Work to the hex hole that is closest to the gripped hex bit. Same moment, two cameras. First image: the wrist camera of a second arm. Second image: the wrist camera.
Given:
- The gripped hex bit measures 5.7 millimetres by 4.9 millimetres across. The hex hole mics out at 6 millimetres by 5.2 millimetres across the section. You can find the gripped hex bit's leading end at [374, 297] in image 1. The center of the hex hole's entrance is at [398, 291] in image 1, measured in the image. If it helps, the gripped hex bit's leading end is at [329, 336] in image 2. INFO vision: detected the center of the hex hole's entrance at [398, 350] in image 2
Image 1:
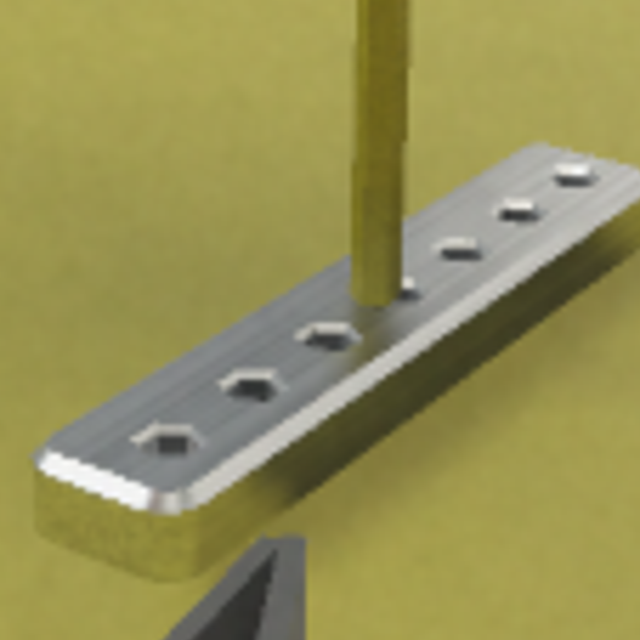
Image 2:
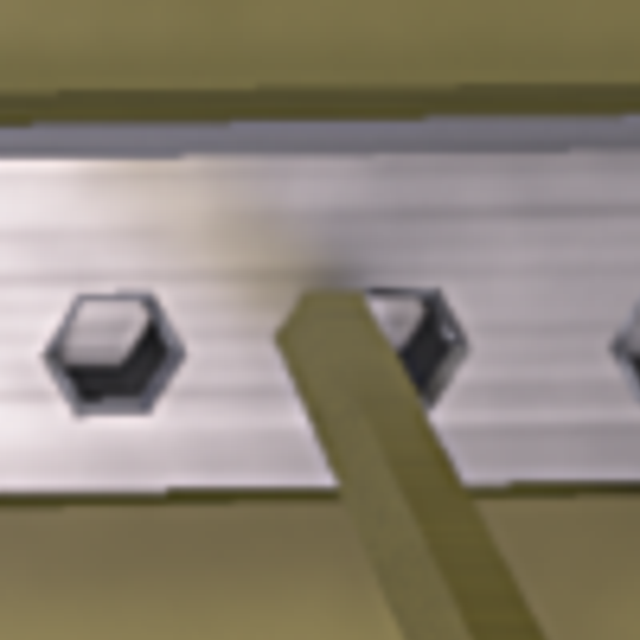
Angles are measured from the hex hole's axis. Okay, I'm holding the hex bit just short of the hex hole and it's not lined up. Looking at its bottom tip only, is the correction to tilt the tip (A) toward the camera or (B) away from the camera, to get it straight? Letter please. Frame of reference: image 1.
A

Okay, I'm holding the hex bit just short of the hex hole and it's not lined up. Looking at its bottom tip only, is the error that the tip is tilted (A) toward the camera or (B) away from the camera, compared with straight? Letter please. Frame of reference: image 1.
B

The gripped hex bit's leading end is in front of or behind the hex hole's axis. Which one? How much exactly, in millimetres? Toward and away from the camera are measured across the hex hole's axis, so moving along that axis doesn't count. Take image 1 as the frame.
In front, 2.6 mm

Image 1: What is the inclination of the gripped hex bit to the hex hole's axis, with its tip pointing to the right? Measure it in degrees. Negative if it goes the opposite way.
1

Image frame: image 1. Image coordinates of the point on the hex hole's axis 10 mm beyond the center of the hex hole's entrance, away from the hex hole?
[402, 209]

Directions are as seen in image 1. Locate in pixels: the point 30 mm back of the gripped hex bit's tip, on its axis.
[382, 47]

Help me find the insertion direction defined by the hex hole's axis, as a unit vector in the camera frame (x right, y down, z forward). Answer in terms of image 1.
[-0.03, 0.88, 0.47]

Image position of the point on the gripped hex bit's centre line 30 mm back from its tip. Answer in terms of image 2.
[434, 556]

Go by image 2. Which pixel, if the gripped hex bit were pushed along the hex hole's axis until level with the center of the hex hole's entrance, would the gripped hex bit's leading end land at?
[327, 335]

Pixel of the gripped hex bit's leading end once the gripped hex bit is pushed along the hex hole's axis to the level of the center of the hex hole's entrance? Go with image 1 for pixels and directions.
[374, 300]

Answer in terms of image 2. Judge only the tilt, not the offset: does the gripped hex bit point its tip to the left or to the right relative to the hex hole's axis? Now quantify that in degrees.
Right, 4 degrees
